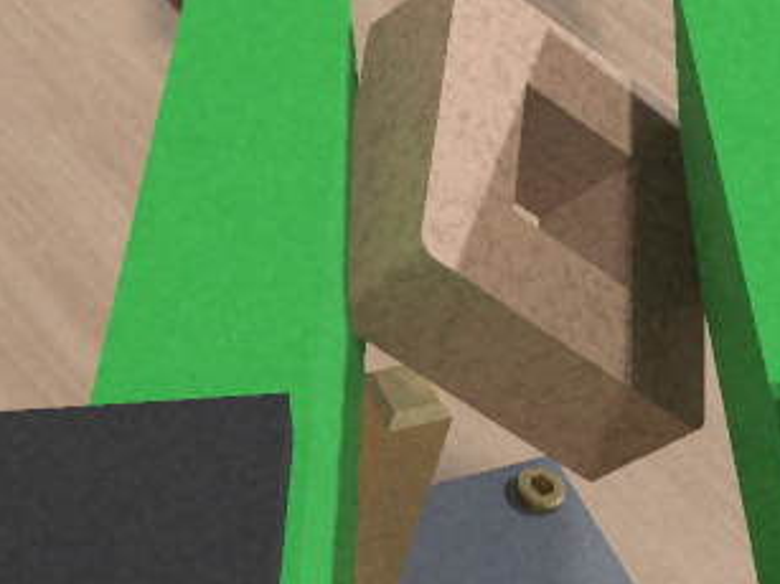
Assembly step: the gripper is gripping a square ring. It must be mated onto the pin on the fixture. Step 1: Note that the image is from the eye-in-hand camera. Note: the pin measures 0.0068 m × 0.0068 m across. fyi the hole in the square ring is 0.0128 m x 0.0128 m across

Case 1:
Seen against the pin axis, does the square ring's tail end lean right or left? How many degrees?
31° right

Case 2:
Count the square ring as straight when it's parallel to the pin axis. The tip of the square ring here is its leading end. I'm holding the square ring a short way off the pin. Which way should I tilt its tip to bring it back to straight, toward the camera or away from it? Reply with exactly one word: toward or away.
toward

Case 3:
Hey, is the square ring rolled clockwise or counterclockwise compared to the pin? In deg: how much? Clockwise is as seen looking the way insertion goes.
28° clockwise

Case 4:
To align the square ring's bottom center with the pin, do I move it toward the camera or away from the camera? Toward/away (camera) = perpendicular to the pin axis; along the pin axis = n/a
Away

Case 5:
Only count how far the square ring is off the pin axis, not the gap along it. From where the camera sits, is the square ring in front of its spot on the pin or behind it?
in front

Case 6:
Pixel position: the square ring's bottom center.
[477, 244]

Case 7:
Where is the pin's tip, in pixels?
[406, 387]

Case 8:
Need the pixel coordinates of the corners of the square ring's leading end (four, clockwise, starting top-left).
[368, 18], [611, 189], [596, 489], [314, 311]

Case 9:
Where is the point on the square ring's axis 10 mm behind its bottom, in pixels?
[562, 194]

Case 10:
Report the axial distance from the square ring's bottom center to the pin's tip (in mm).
24.0

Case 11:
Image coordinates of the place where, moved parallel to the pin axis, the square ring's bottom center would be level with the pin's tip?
[411, 451]

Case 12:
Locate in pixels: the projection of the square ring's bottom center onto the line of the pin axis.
[470, 184]

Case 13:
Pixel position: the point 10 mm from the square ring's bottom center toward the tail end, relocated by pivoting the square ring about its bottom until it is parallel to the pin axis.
[507, 151]
